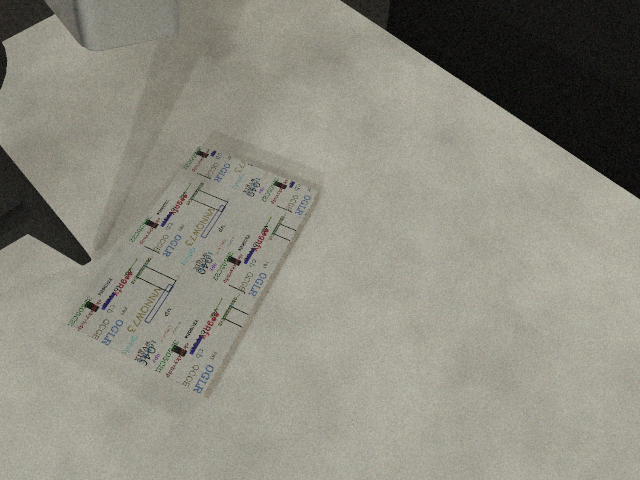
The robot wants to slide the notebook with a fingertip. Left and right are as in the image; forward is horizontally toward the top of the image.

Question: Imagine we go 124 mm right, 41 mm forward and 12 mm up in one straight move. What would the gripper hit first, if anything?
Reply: The notebook
